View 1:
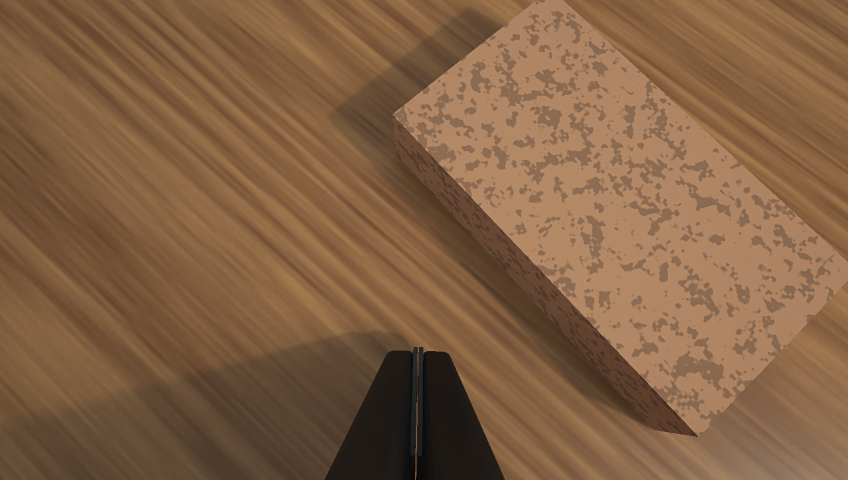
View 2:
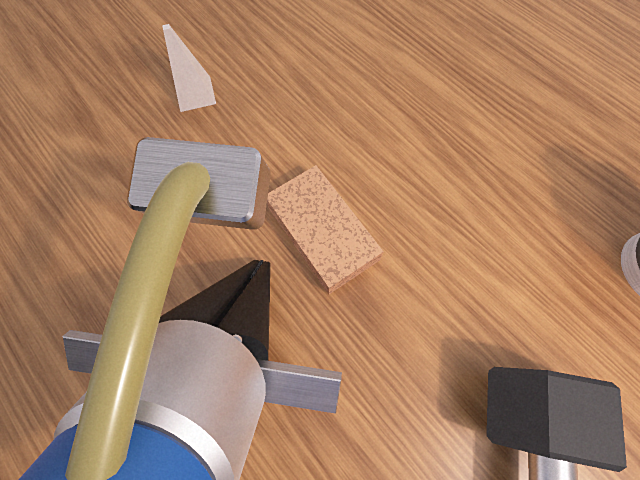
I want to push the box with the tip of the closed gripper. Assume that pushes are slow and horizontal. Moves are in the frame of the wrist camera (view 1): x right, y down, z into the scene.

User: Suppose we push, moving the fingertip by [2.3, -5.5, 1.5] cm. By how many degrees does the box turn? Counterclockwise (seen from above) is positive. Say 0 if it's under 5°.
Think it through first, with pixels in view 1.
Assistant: The push goes from [417, 367] to [514, 121].
In view 1, it goes mostly up.
The center of mass is at [601, 206]. Projected to the push's height, it's at [597, 210].
The push's line passes left of the center of mass.
Pushing up, left of the center of mass, turns it clockwise.
Answer: -34
